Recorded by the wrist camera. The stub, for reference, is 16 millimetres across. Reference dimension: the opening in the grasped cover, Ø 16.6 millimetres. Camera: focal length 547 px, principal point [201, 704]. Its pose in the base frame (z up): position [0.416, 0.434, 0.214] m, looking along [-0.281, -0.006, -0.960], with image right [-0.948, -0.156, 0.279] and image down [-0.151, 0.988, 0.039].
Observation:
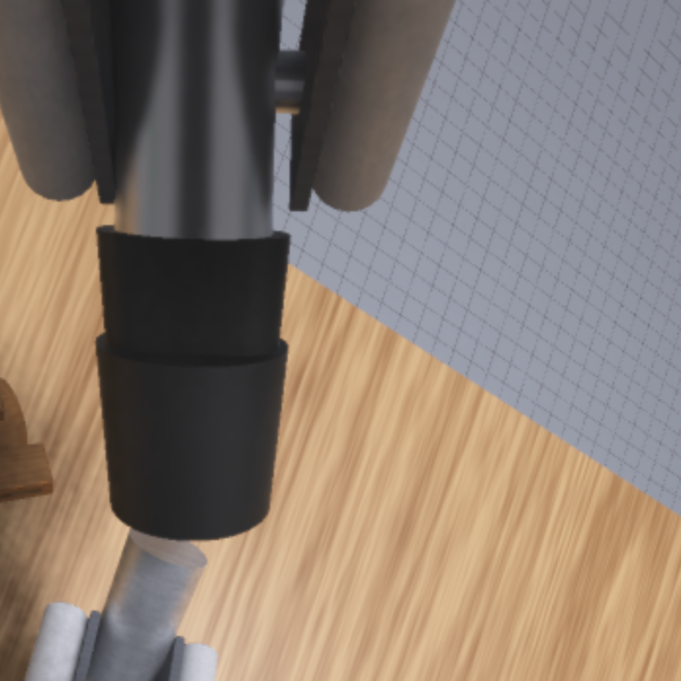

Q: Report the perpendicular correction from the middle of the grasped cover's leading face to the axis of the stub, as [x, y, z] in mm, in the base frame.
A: [-2.6, -8.8, -12.0]

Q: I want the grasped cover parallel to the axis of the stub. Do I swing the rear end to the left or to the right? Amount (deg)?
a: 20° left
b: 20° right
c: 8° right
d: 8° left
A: b

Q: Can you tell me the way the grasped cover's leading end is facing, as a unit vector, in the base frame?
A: [-0.28, 0.70, -0.66]

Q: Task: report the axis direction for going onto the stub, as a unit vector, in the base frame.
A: [0.09, 0.79, -0.60]

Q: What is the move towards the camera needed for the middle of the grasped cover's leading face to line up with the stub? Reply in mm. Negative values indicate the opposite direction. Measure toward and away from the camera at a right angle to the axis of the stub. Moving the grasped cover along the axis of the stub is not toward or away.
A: -15.1

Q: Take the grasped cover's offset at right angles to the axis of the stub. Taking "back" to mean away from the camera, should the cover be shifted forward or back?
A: back

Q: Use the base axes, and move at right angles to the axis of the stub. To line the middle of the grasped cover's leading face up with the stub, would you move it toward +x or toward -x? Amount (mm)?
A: -x, 2.6 mm

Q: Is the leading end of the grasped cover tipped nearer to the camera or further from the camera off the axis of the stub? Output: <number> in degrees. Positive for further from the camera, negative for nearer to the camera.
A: 11

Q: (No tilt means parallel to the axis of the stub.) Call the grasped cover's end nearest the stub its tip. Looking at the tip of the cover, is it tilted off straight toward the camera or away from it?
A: Away

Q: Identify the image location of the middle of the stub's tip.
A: [169, 546]

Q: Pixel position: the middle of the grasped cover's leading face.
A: [190, 503]

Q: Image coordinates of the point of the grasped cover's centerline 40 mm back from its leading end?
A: [195, 132]

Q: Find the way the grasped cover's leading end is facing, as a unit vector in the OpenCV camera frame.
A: [-0.03, 0.71, 0.70]

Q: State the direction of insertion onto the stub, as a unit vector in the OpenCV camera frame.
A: [-0.38, 0.75, 0.55]

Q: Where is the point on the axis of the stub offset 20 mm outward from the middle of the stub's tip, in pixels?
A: [209, 440]

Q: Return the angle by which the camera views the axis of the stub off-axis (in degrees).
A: 70°

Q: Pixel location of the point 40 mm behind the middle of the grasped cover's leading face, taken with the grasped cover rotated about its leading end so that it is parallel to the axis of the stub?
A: [317, 176]

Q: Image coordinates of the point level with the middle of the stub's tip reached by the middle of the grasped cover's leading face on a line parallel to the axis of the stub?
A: [161, 576]
